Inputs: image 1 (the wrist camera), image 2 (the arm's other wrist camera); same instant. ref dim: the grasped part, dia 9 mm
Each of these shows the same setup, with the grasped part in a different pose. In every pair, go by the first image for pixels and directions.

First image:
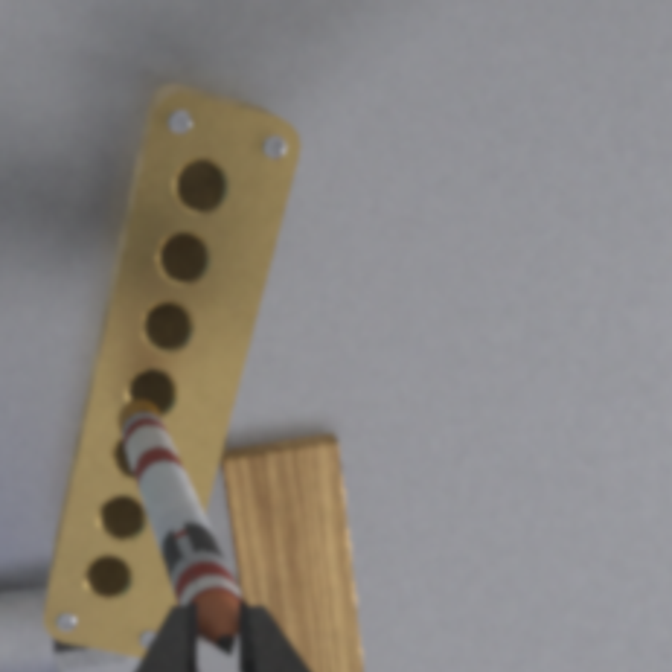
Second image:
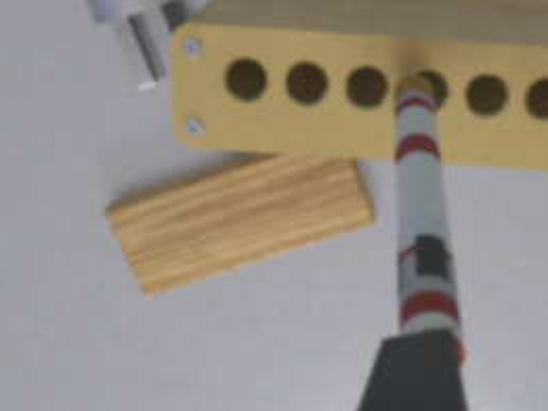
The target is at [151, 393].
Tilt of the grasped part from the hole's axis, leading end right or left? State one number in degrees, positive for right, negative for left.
-5
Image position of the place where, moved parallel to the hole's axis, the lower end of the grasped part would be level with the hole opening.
[138, 407]

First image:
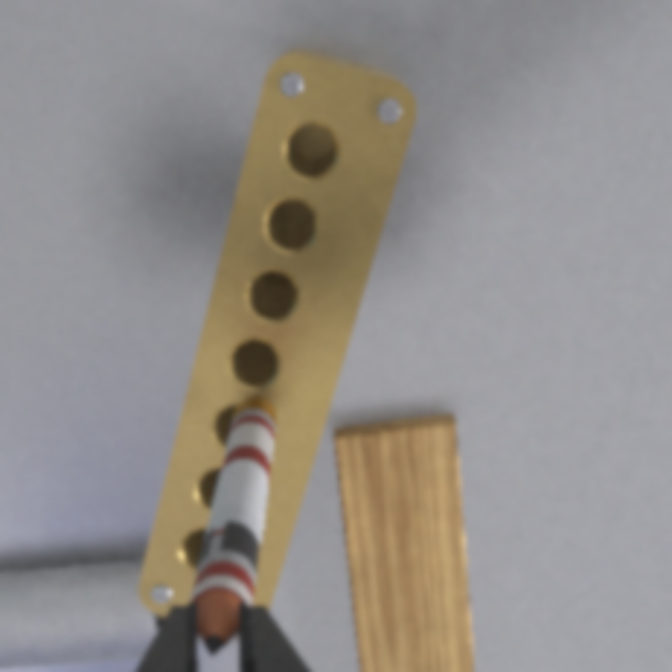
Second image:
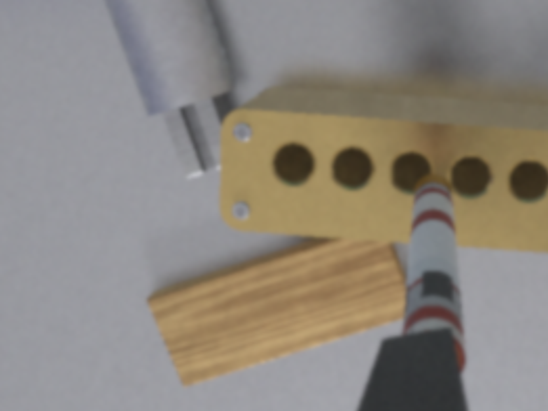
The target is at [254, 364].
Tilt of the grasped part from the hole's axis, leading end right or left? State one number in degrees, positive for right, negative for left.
0
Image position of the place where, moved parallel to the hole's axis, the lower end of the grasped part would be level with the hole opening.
[257, 408]

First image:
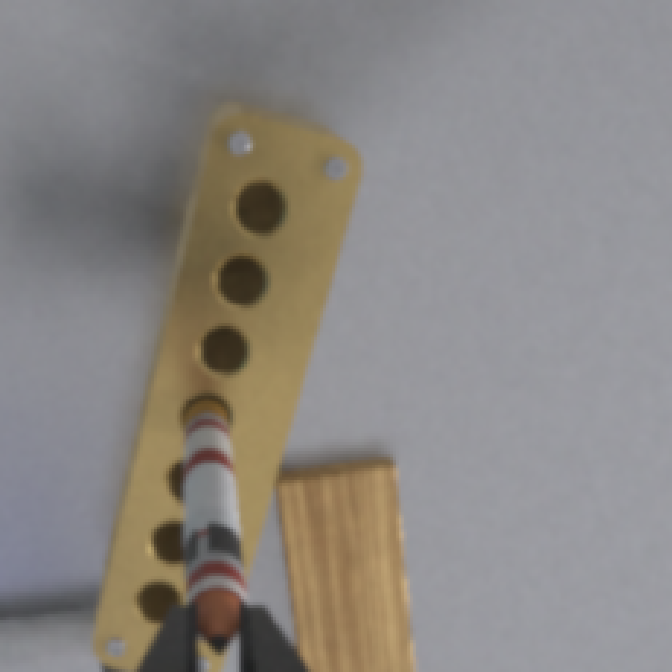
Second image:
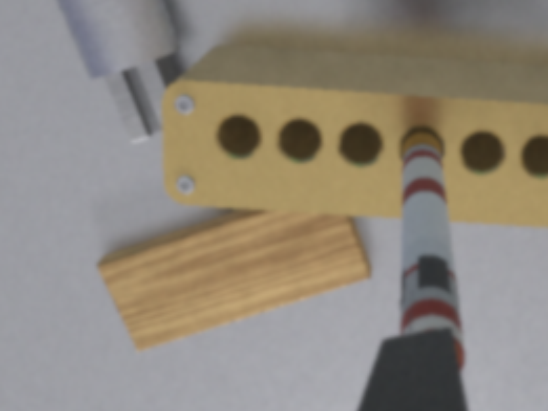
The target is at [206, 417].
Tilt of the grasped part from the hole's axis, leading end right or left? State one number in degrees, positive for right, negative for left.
0
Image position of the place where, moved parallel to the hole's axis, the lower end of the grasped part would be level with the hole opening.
[206, 417]

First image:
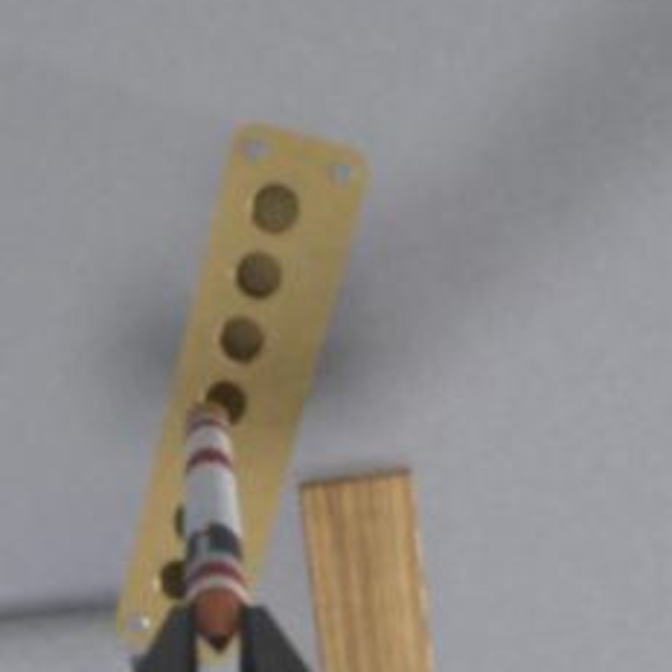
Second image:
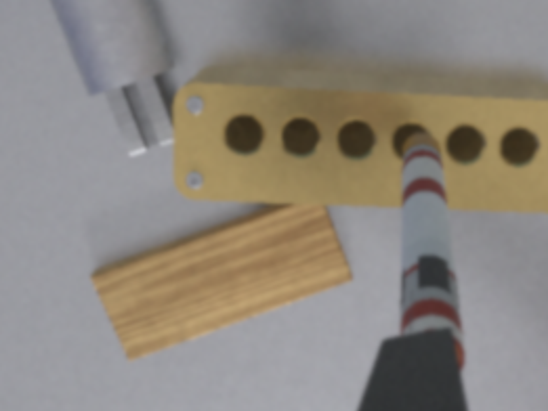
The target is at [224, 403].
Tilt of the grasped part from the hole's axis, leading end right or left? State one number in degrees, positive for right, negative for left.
-4
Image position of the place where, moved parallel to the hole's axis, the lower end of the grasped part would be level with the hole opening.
[213, 403]

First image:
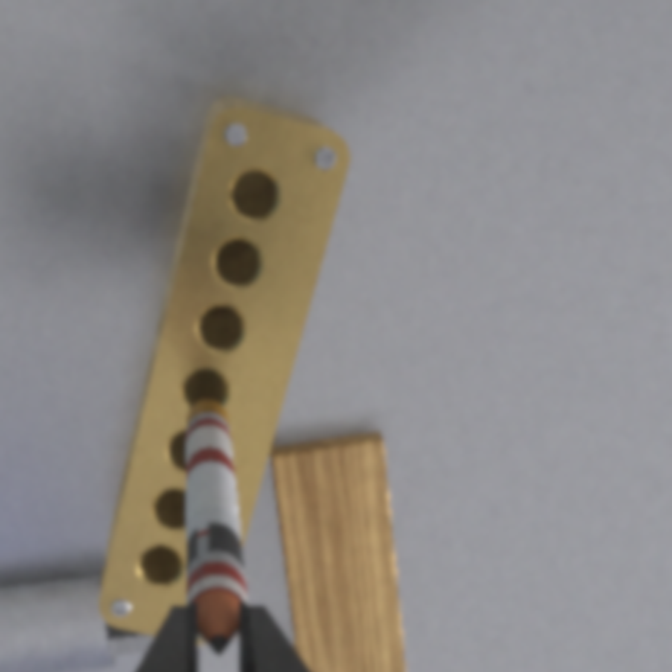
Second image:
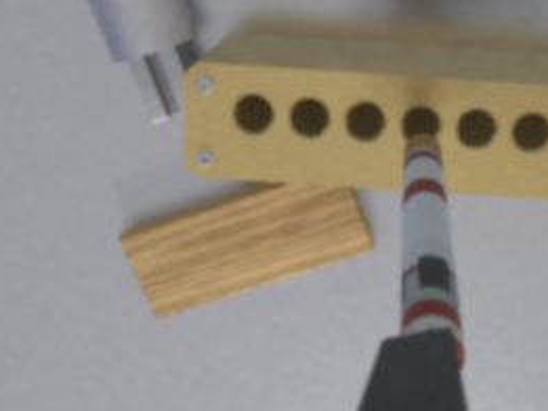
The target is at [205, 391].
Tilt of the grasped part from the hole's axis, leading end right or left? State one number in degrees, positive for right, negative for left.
0
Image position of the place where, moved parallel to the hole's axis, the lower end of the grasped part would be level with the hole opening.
[205, 391]

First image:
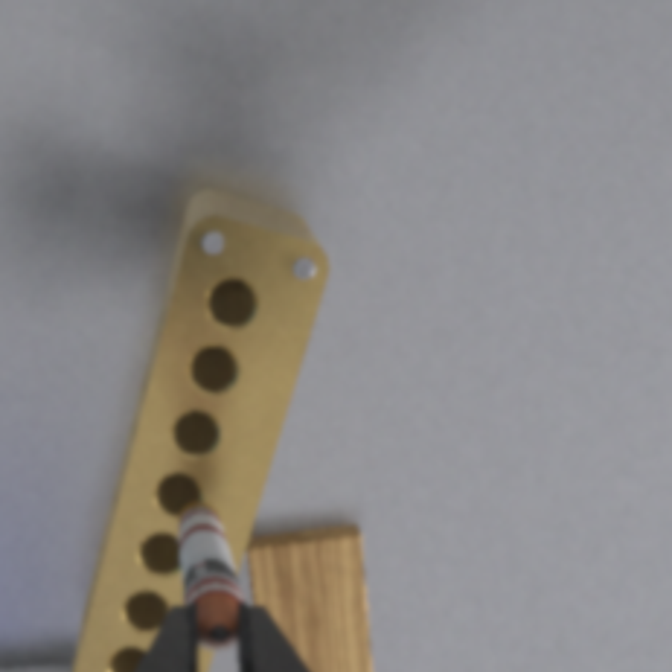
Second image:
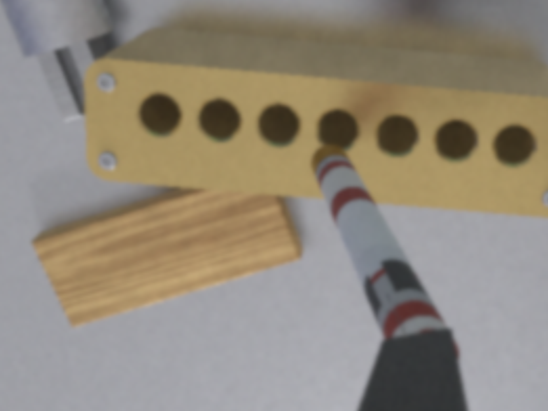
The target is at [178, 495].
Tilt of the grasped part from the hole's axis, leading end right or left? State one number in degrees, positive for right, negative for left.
-1
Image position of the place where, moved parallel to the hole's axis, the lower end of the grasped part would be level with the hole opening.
[198, 505]
